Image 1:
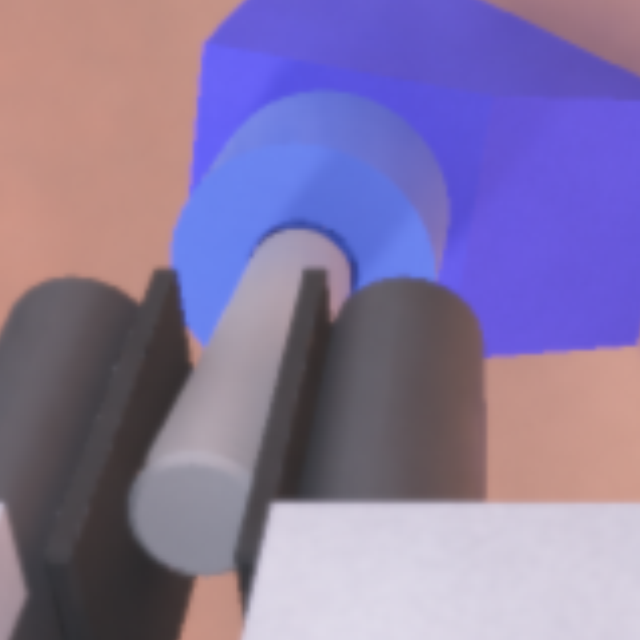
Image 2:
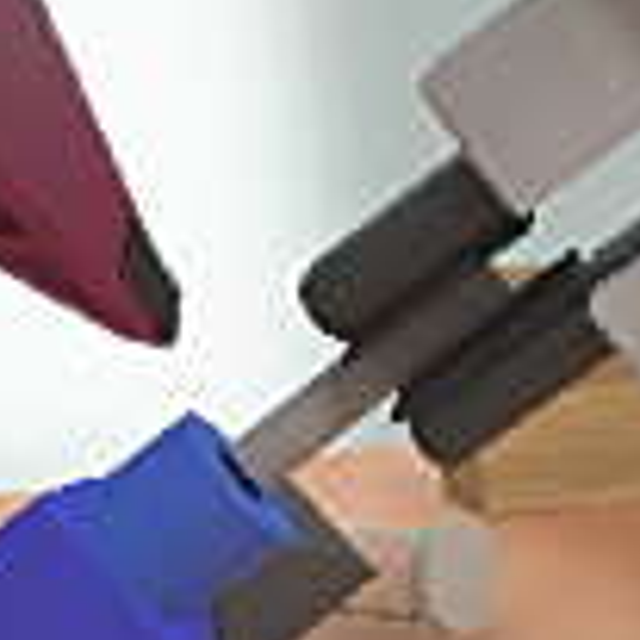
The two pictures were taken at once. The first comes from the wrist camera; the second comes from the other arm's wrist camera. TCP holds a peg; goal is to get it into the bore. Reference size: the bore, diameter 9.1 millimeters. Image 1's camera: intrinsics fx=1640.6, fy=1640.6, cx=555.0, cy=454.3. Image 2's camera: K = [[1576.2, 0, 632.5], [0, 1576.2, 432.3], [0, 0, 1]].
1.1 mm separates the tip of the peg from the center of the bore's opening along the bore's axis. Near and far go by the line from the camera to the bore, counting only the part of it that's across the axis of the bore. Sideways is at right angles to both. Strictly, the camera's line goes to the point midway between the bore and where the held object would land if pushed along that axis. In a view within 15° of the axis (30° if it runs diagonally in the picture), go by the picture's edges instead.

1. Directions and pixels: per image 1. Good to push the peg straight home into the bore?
Yes. It's lined up and straight, so push it straight in.
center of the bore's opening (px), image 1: (303, 274)
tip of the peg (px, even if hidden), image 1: (301, 276)
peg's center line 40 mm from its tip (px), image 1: (211, 486)
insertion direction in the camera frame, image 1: [0.00, -0.43, 0.90]
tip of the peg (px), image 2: (246, 469)
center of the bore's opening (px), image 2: (240, 475)
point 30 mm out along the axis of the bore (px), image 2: (410, 341)
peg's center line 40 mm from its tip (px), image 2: (473, 291)
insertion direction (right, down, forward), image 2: [-0.79, 0.62, 0.00]
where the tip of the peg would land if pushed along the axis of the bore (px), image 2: (240, 474)
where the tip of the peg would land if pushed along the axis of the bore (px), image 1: (302, 271)
